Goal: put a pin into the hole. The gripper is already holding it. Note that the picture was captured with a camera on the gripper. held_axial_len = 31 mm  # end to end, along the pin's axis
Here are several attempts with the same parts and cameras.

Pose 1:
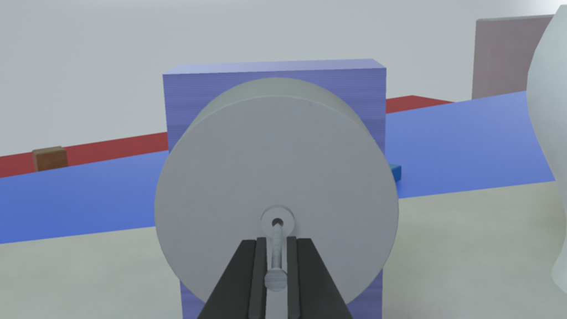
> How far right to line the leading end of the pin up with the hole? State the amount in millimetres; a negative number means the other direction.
0.0
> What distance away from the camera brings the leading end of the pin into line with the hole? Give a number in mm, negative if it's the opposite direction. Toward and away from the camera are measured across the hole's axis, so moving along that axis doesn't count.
0.0
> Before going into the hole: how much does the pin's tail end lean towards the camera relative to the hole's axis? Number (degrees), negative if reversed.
0
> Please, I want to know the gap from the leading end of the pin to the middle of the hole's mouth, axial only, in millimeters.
0.1 mm

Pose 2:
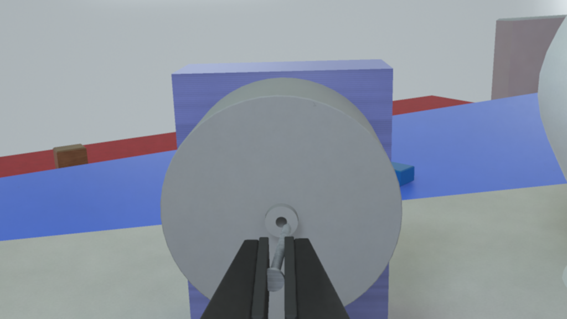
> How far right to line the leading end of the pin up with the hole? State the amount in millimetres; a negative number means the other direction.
-1.8
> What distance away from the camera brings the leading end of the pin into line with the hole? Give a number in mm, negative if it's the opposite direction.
0.5
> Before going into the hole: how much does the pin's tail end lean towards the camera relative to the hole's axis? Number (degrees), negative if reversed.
0
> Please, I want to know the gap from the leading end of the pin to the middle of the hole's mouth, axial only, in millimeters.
1.8 mm

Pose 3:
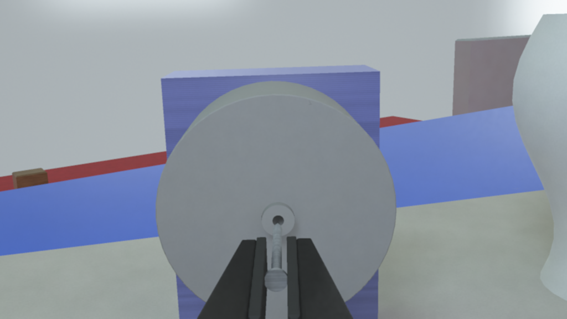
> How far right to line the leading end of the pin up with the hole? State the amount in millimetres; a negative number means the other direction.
0.2
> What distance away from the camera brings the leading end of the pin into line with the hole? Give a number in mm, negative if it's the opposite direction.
0.1
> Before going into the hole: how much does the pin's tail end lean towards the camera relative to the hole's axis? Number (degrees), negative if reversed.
-2
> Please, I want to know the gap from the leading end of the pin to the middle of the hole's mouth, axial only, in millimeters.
2.4 mm

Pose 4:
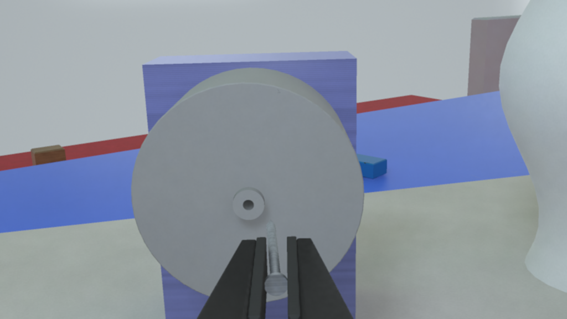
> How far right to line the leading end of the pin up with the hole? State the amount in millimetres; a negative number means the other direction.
-6.2
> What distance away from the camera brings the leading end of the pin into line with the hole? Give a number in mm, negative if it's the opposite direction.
-0.2
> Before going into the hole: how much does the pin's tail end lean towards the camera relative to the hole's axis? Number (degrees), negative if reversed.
-3
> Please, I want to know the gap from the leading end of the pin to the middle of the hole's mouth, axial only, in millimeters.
8.7 mm

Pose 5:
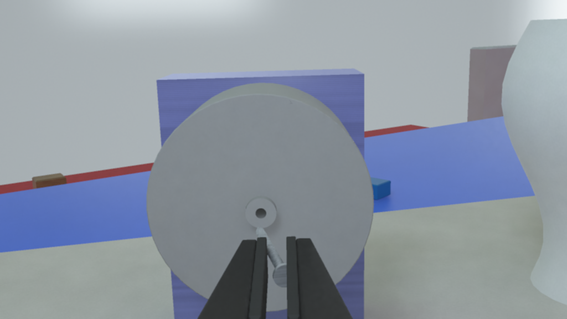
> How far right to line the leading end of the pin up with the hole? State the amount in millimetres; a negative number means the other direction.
0.3
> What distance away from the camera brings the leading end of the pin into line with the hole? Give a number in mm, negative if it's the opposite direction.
-0.1
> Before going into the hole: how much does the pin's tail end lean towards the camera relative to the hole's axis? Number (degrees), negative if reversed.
2
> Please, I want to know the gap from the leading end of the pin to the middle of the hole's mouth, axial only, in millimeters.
11.8 mm

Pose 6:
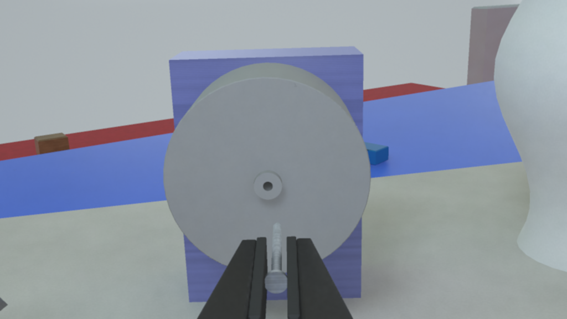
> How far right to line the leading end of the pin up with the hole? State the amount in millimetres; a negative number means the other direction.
-3.2
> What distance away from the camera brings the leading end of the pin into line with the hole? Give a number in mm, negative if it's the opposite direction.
0.4
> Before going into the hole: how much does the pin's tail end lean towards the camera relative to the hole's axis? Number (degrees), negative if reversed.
0
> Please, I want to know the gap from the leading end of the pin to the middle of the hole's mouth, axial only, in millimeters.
28.5 mm

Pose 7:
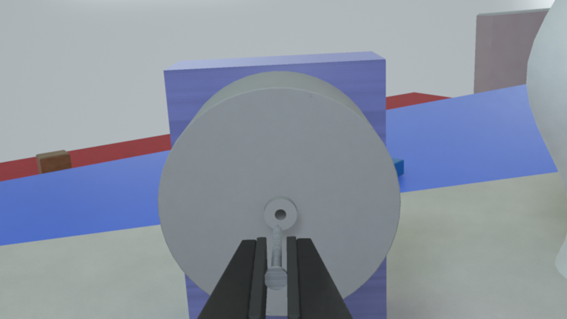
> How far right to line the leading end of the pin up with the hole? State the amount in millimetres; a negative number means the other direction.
0.7
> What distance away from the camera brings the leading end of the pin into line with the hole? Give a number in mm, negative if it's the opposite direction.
-2.1
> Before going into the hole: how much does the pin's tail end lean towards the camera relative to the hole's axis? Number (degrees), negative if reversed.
1
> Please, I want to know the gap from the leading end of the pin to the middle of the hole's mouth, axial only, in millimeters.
1.8 mm

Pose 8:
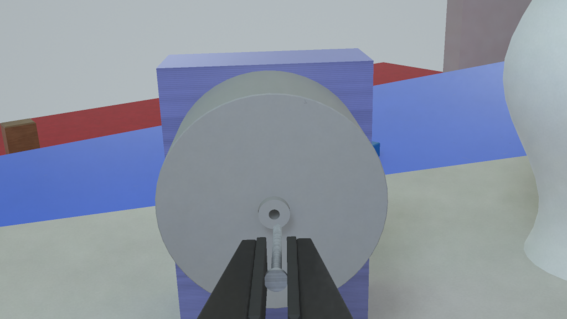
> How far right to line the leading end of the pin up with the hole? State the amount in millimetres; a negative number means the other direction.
-0.7
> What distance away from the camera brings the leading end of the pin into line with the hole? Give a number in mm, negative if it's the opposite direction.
1.0
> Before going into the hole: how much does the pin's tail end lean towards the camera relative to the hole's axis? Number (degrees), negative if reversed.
3
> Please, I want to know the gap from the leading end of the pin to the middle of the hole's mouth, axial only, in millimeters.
8.1 mm
